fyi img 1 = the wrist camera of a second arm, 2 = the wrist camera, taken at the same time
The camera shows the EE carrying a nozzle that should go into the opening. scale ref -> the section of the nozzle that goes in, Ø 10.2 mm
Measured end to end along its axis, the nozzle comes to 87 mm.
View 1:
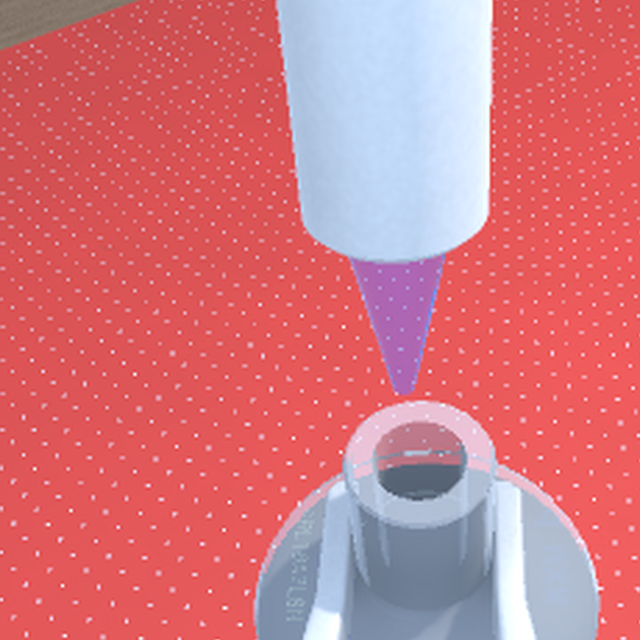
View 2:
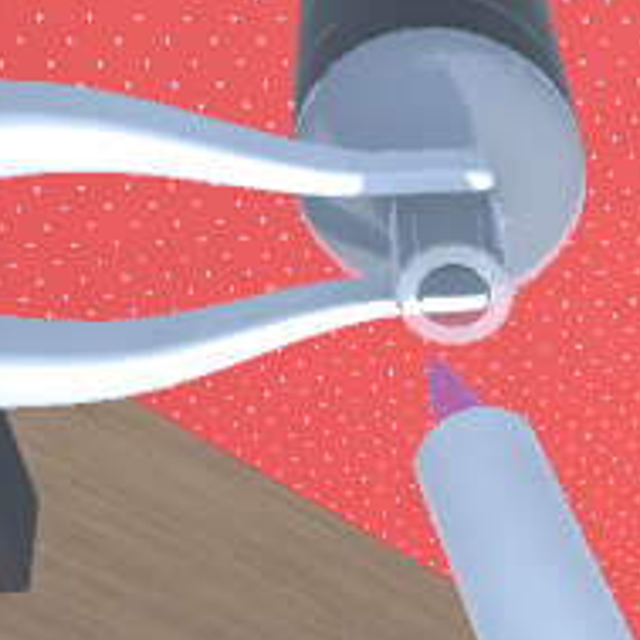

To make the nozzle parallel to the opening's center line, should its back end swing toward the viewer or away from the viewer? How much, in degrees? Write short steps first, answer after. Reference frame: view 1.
Tip at (404, 387)
30 mm back along its center line: (390, 106)
If it were straight, that would be at (387, 147)
The difference has a component of 47.1 px away from the viewer
At about 7.85 px/mm, that's 47.1 / 7.85 = 6.0 mm
Its back end leans asin(6.0 / 30) = 12° that way, so its tip points toward the viewer
Final answer: toward, 12°

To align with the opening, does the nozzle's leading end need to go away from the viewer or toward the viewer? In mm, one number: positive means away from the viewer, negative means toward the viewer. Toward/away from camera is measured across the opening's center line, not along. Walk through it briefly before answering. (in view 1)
View 1: tip at (404, 387), opening at (419, 459)
View 2: tip at (436, 364), opening at (454, 296)
Let g be the gap along the axis, d the offset away from view 1's camera, and s the offset to the right in view 1
s ≈ -1.2 mm
In view 1 it looks 7.3 mm out along the axis: 0.57 g + 0.82 d + 0.01 s = 7.3
In view 2 it looks -3.4 mm across the axis (right is positive): 1.0 d + 0.03 s = -3.4
Solving: g = 17.7 mm, d = -3.4 mm
Final answer: 3.4

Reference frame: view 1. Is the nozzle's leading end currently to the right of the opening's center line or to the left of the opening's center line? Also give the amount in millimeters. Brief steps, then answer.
Tip at (404, 387), opening at (419, 459)
Gap along the axis ≈ 17.7 mm
Pushed straight in, it lands at (410, 485)
Its miss has a component of 10.2 px to the left
Scale that way ≈ 8.72 px/mm
Offset = 10.2 / 8.72 = 1.2 mm
Final answer: left, 1.2 mm
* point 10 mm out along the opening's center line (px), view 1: (416, 407)
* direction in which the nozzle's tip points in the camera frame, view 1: [0.01, 0.77, 0.64]
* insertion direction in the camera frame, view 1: [0.01, 0.62, 0.78]
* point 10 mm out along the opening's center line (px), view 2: (458, 336)
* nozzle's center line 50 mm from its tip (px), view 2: (544, 617)
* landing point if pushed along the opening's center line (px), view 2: (430, 291)

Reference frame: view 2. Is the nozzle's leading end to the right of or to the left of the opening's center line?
left

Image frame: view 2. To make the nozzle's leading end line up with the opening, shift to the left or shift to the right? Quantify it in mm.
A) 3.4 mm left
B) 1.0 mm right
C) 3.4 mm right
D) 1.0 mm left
C
